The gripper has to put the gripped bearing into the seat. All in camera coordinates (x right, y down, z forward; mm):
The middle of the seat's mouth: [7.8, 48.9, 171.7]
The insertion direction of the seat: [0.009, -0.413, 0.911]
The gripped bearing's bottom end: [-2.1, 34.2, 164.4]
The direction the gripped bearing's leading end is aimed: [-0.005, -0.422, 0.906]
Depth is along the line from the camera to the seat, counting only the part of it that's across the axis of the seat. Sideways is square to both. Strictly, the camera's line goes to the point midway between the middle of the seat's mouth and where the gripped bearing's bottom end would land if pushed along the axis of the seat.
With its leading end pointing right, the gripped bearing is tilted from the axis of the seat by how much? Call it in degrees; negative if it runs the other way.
-1
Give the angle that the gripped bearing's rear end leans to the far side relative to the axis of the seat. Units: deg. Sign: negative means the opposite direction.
1
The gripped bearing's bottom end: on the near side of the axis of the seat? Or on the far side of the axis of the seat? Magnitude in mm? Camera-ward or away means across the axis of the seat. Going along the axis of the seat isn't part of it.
16.5 mm to the near side
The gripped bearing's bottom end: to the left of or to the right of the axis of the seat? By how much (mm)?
9.6 mm left
